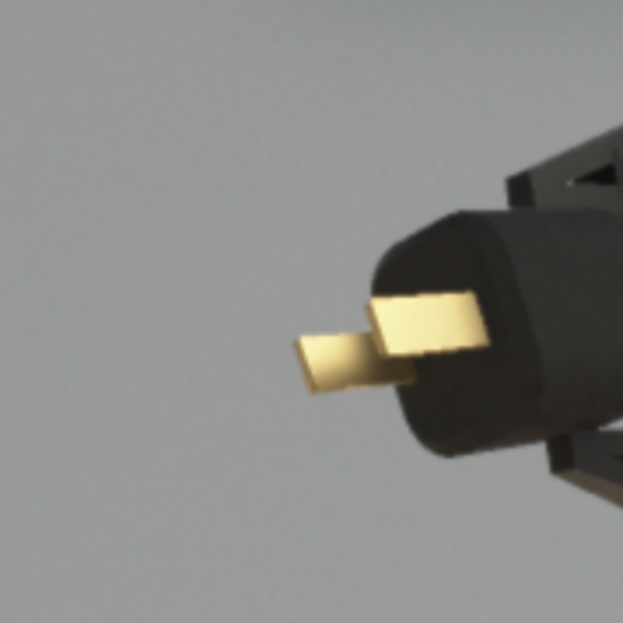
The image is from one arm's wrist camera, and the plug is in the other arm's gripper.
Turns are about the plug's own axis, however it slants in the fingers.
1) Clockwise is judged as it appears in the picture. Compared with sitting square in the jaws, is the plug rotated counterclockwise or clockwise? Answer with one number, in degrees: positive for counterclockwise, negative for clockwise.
8
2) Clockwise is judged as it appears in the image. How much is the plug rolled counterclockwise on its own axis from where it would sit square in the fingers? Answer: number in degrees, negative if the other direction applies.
8
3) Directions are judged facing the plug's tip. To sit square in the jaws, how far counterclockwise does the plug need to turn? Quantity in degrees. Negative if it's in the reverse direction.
-8
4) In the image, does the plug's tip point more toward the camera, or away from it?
Toward
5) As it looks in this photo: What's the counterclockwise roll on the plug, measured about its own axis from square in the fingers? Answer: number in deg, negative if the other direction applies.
8
